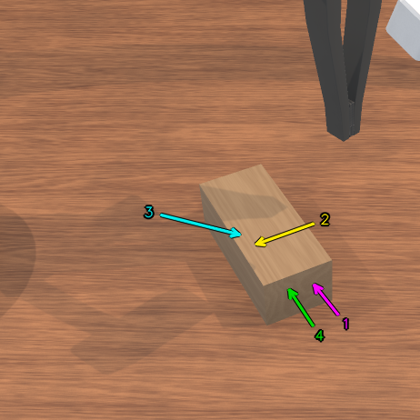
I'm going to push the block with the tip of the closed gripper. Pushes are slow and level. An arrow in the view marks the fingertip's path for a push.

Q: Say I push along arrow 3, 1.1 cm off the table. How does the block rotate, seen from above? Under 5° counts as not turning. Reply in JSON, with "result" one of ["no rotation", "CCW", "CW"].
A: {"result": "CW"}
